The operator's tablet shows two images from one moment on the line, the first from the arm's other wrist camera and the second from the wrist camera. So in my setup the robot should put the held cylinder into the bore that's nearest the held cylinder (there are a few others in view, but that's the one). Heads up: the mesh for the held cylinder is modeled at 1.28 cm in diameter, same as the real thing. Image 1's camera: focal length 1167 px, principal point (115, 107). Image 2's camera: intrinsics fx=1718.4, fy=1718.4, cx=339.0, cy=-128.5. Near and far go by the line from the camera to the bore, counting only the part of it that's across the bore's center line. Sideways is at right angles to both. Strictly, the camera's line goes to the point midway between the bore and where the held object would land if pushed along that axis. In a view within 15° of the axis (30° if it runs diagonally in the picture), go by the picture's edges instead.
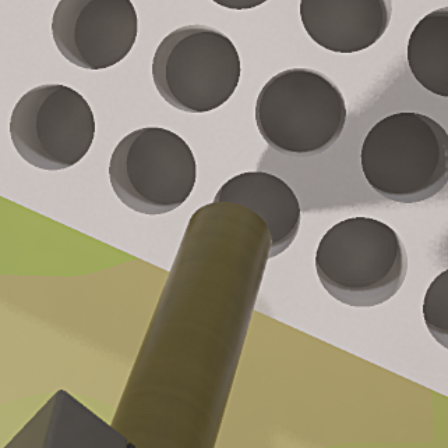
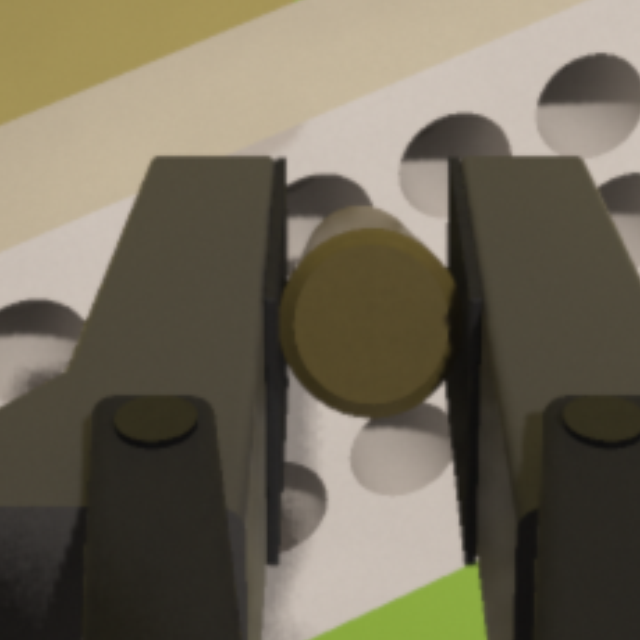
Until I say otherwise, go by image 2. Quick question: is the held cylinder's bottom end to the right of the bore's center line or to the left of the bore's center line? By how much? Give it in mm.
2.7 mm right
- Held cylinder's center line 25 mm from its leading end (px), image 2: (363, 277)
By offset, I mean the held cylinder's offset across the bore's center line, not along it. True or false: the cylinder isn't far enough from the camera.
True
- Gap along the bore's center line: 13.4 mm
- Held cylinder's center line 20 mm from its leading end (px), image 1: (200, 321)
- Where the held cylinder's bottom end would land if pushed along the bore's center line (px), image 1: (235, 222)
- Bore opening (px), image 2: (316, 226)
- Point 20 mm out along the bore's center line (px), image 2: (362, 322)
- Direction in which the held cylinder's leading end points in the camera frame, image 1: [0.28, -0.53, 0.80]
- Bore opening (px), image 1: (255, 215)
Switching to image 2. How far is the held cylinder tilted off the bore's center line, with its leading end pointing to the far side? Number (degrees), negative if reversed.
+33
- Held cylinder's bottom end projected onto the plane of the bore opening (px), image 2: (330, 203)
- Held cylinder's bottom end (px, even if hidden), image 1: (230, 231)
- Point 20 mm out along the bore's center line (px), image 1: (250, 229)
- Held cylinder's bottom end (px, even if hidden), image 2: (360, 263)
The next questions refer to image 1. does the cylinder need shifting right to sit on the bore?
yes
